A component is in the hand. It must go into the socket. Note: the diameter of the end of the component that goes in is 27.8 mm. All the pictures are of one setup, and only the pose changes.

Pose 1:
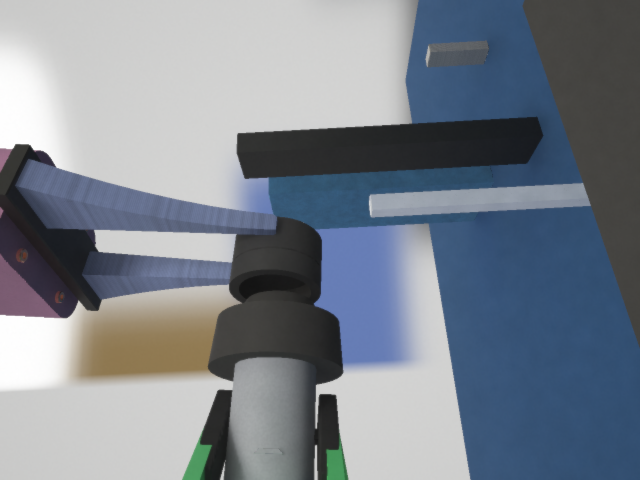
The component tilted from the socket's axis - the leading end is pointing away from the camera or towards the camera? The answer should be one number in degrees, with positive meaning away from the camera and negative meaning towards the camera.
-3

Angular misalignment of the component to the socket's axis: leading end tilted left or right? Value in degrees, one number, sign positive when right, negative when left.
-1

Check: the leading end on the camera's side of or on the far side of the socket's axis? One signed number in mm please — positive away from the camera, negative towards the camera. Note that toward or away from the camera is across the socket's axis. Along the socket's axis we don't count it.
2.3
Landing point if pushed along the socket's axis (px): (280, 294)

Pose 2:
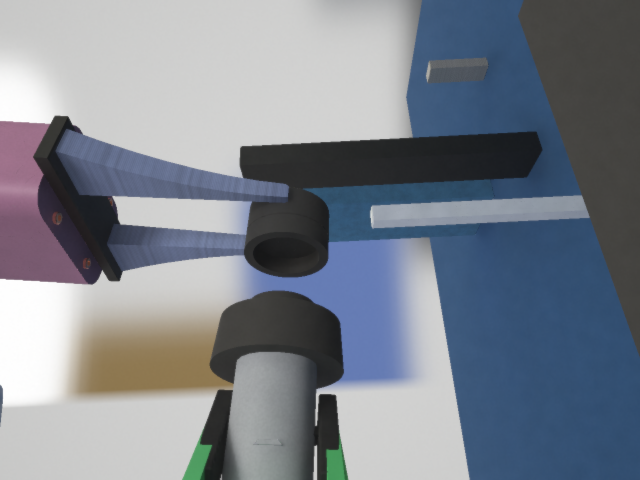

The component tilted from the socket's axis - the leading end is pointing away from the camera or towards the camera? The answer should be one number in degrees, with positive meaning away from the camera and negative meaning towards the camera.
0

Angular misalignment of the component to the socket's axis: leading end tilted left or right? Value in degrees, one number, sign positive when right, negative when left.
0

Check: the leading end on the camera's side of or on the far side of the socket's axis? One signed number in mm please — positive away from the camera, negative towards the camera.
0.0
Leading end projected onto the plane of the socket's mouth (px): (286, 256)

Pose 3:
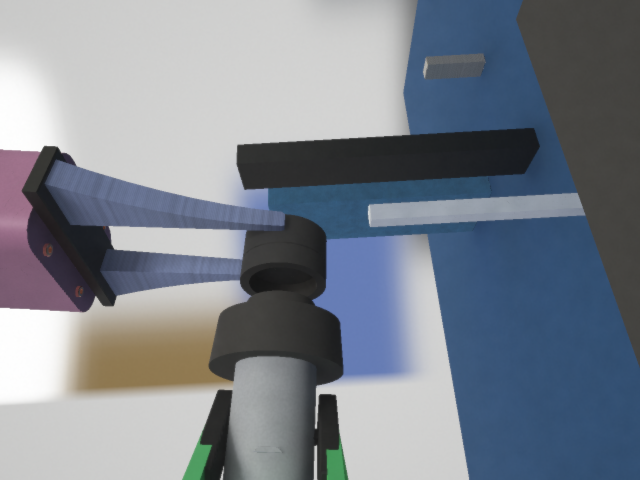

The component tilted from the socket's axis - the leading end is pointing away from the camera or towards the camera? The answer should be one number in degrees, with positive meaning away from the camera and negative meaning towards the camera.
-4

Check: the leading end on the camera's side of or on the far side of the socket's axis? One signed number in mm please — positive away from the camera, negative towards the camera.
-6.4
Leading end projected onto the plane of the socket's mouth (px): (283, 277)

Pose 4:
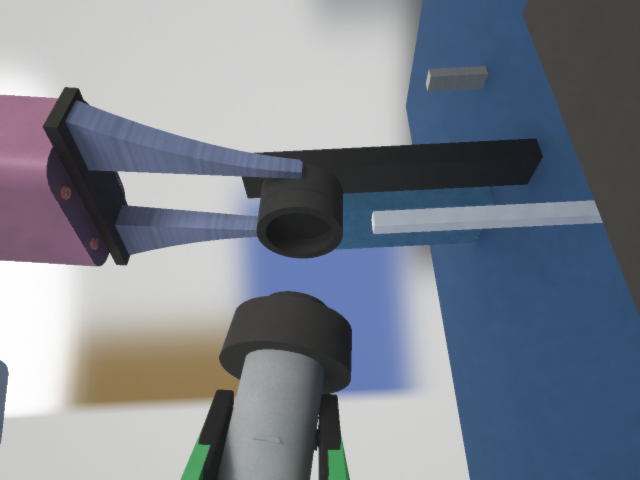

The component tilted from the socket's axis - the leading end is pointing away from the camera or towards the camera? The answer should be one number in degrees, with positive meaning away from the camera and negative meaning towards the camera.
1

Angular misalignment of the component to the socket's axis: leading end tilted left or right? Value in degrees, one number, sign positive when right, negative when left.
6

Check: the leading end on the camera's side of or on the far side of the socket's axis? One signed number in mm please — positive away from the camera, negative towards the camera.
11.5
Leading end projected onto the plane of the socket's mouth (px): (299, 250)

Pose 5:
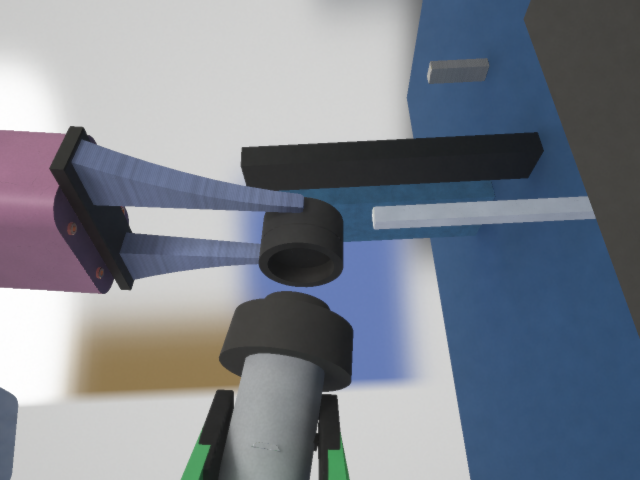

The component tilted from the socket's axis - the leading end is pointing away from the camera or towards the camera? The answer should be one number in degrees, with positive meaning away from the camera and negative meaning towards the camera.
-3

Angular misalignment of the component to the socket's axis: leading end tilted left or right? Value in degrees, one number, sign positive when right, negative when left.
7

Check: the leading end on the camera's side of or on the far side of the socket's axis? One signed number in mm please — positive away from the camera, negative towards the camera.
-3.2
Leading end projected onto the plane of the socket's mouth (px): (299, 262)
